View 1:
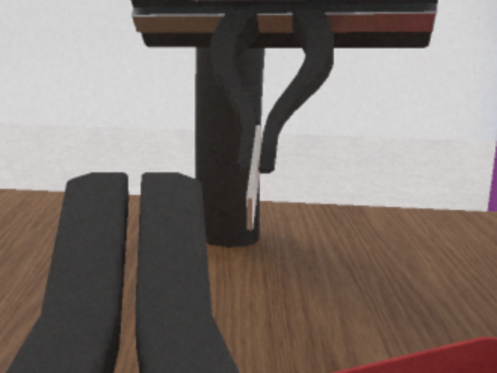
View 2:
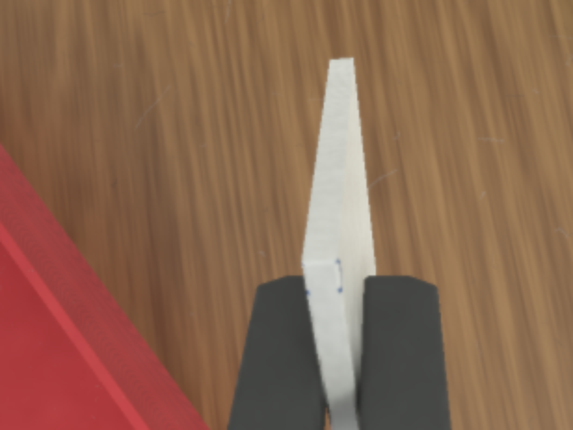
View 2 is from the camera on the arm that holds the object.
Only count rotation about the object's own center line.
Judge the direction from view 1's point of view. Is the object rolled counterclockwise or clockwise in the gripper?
Clockwise
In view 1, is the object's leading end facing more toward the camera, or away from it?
Toward
